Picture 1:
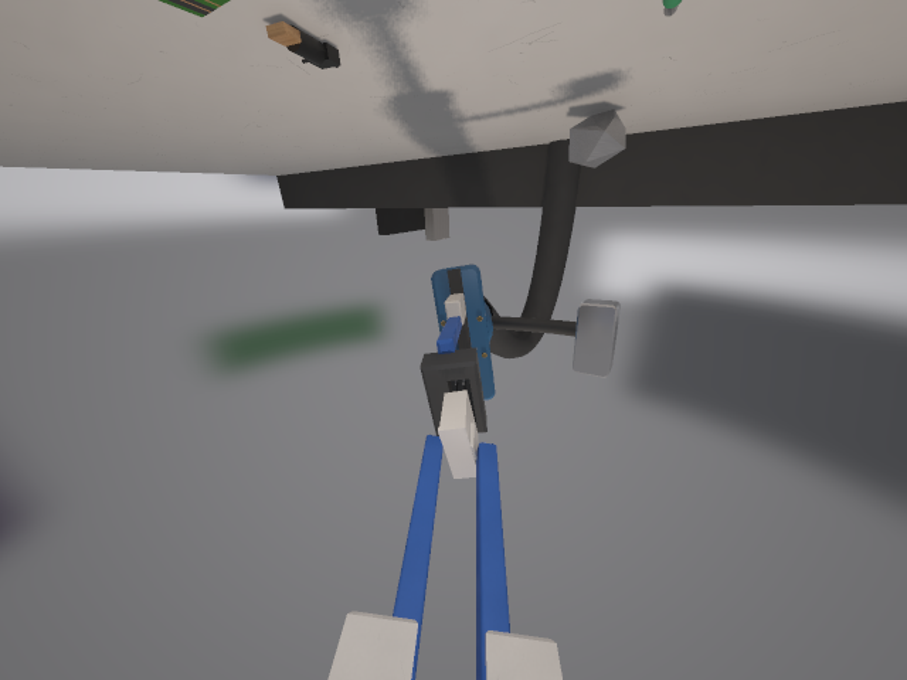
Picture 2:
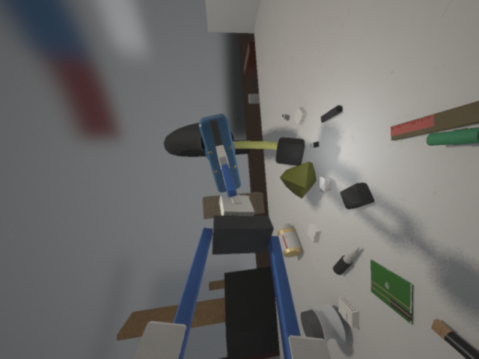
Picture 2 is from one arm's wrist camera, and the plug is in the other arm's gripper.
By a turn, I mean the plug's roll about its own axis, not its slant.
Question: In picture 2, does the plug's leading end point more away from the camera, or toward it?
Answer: toward
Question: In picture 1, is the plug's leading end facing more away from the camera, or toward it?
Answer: away
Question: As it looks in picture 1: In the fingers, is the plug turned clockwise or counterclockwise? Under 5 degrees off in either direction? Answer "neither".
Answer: counterclockwise
